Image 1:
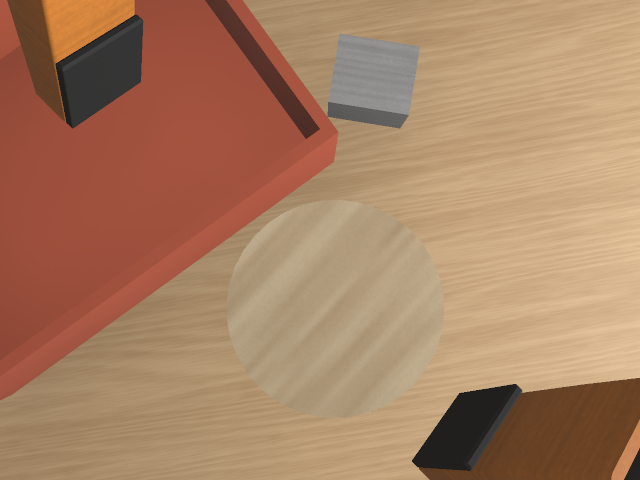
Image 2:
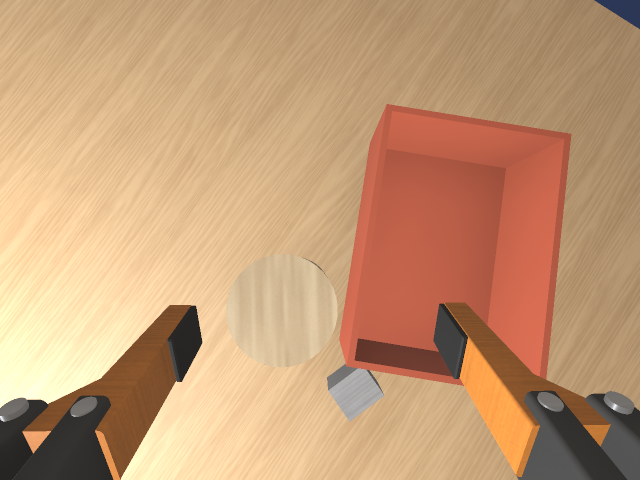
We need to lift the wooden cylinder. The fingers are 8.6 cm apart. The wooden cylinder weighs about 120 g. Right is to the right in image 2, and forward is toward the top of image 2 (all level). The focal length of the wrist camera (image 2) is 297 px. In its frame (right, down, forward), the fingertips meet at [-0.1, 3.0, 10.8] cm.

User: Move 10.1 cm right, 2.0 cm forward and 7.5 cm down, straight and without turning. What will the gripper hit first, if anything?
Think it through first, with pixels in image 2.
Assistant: Path of the gripper's tip: [318, 323] to [480, 265]
Height above the table: 12.6 cm to 5.1 cm
After 5.6 cm, a finger hits the wooden cylinder at [316, 305].
Answer: The wooden cylinder

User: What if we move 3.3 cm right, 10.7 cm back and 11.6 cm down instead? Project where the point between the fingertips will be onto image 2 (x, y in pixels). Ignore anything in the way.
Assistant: [363, 440]

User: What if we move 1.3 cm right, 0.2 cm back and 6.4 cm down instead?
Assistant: [340, 304]
